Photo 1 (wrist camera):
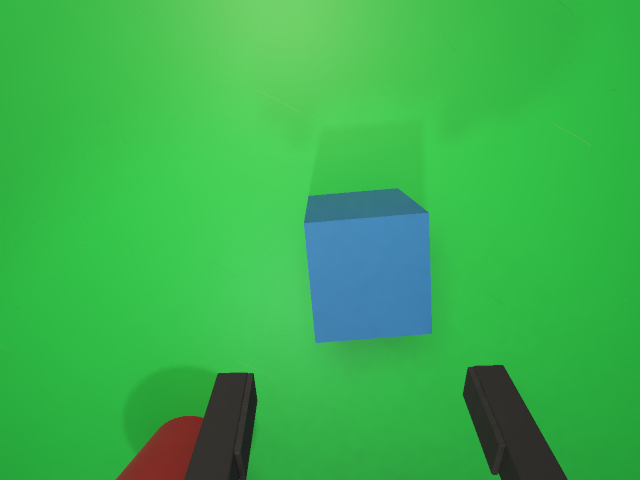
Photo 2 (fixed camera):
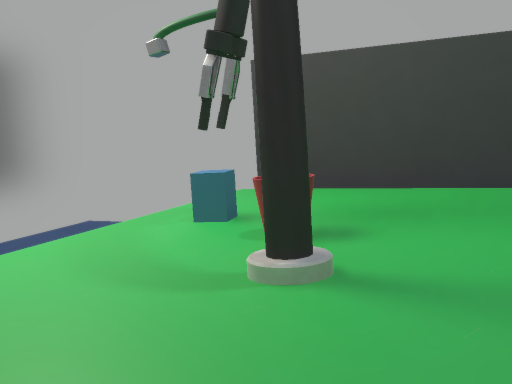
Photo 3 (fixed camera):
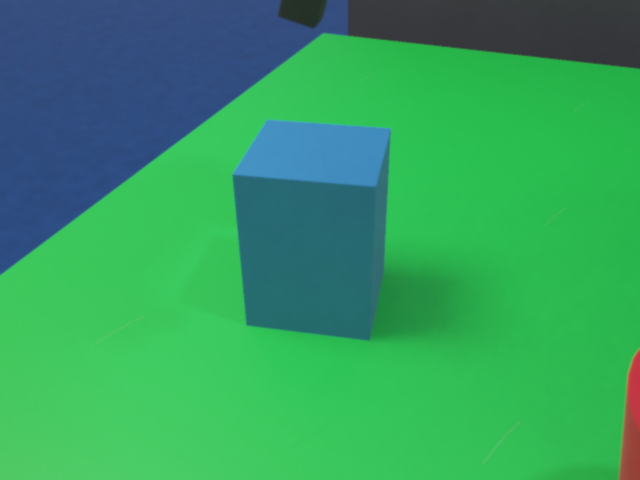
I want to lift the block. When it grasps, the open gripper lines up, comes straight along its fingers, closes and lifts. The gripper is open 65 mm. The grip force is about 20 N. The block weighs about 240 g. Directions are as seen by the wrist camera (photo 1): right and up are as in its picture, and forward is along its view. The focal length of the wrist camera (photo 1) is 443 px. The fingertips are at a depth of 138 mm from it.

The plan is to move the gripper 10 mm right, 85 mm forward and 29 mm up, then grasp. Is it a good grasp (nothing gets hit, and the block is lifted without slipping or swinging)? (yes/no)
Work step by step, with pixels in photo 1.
Open fingertips: (299, 272) and (428, 268)
Their height above the table: 61 mm
Way in: clear.
The fingers overlap it by 22 mm from their tips.
Width at the pads: 55 mm
Once gripped, the pads press on it head-on.
Weight: about 240 g
Center of mass: (362, 255)
The pads can hold that.
Answer: yes

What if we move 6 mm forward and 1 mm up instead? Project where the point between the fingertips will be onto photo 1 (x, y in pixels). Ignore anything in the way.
(358, 375)

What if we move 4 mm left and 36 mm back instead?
(354, 434)

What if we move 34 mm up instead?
(360, 274)

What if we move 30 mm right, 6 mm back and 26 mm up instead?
(464, 304)

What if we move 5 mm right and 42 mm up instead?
(377, 247)

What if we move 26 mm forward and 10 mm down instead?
(353, 386)

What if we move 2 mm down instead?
(360, 390)
